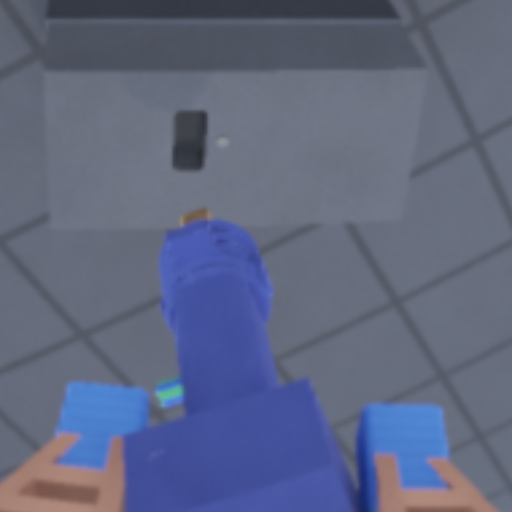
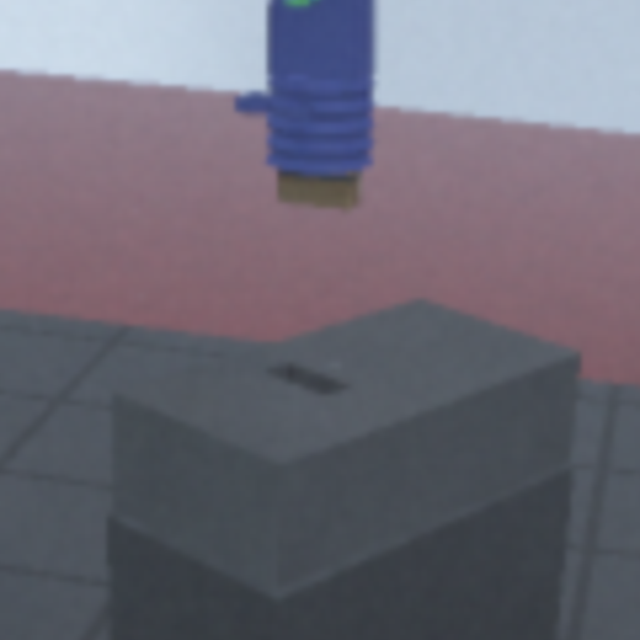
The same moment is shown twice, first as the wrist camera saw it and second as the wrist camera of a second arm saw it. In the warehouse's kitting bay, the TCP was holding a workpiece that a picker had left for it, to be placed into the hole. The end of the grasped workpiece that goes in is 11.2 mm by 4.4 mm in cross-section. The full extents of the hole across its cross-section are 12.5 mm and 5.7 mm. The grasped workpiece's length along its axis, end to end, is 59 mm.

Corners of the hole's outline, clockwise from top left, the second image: (262, 371), (289, 362), (352, 386), (325, 396)

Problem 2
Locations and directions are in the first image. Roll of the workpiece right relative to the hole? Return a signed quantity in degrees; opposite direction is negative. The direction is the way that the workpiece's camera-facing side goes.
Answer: -22

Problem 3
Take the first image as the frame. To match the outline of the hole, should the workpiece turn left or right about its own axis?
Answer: Right

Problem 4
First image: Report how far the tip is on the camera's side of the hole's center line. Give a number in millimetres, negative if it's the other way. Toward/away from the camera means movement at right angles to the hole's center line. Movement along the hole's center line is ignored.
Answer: -0.5
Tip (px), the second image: (319, 203)

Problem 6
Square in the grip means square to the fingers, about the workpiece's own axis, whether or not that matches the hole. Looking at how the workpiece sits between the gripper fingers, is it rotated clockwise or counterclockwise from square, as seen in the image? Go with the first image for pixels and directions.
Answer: Counterclockwise

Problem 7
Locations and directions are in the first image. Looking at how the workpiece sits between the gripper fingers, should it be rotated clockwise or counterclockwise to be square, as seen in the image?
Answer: Clockwise
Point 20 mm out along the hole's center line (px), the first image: (201, 210)
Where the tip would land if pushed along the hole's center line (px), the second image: (309, 380)
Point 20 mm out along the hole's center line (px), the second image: (314, 245)
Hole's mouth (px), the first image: (189, 141)

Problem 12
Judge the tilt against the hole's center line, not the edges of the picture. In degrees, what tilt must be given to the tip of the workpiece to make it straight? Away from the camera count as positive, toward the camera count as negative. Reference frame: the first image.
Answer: -3°

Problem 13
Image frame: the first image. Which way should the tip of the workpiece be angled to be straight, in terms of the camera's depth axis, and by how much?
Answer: Toward the camera, 3°
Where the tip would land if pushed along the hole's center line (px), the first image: (189, 143)
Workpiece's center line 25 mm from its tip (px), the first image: (225, 348)
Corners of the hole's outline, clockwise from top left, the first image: (174, 110), (208, 109), (204, 170), (172, 171)
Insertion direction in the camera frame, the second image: [-0.09, 0.95, 0.29]
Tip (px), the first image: (205, 238)
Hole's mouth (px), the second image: (307, 379)
